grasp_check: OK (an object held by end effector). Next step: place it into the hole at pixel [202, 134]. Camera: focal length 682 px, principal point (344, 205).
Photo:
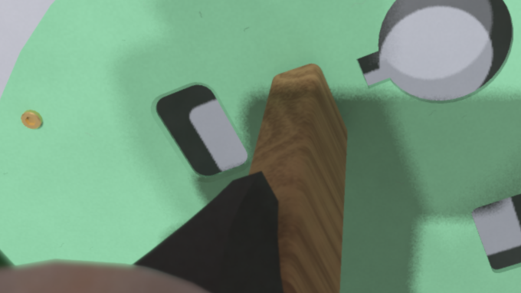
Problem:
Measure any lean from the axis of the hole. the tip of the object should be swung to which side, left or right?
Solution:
left

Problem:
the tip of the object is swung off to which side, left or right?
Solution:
right

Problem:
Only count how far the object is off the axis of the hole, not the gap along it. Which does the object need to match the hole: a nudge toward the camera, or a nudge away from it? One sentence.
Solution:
It needs a nudge away from the camera.

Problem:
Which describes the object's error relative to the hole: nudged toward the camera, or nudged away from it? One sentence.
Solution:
It's nudged toward the camera.

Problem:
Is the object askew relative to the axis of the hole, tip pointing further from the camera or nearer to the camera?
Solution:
nearer

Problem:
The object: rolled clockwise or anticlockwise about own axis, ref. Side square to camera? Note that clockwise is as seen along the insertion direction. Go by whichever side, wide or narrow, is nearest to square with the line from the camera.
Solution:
anticlockwise

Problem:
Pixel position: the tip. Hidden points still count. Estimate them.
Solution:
(311, 106)

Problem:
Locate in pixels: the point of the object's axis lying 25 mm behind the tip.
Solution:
(302, 166)

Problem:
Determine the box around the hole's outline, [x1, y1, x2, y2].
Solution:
[155, 87, 246, 178]

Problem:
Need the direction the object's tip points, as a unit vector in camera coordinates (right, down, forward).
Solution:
[0.03, -0.60, 0.80]

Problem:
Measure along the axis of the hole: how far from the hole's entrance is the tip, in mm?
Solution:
0.4 mm

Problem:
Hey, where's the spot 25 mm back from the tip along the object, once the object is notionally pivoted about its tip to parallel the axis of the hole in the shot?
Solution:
(307, 164)
